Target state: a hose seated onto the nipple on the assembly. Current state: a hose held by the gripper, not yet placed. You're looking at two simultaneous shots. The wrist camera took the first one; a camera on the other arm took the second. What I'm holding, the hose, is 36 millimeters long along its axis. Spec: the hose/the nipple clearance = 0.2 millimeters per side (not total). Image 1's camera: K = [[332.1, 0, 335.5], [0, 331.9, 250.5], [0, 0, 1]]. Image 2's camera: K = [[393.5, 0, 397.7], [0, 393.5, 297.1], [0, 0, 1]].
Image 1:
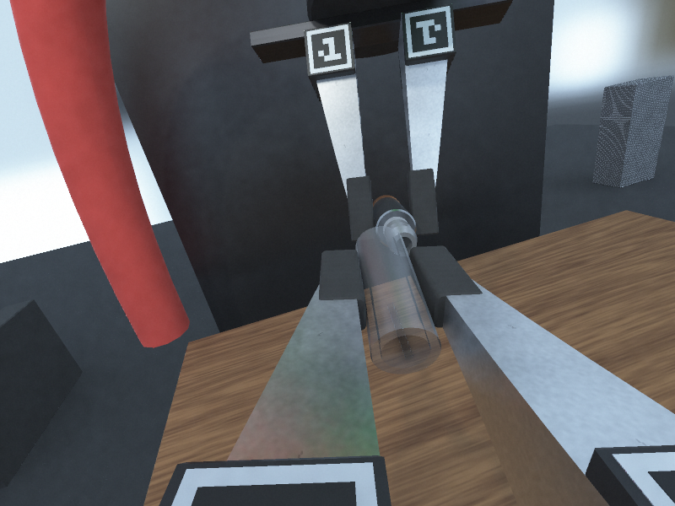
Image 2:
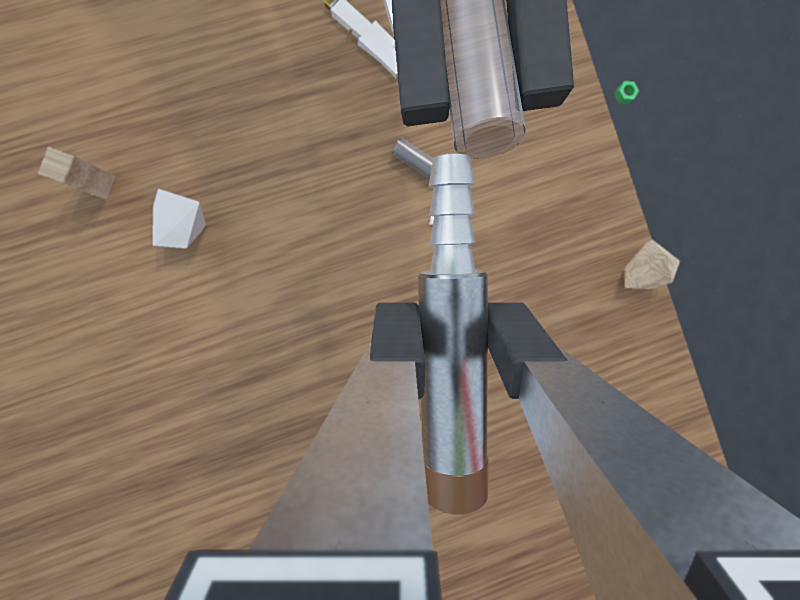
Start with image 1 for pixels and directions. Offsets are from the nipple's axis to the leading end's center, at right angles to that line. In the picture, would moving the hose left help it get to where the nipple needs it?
No

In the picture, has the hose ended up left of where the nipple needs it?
Yes

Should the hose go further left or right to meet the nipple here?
right

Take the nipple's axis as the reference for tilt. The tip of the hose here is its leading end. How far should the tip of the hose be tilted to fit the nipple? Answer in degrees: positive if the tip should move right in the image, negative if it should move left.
+6°

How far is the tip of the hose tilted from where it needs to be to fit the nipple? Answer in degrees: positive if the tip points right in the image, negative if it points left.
-6°

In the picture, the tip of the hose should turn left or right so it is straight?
right

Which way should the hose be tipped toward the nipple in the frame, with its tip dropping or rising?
dropping

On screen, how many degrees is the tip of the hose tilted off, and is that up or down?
19°, up
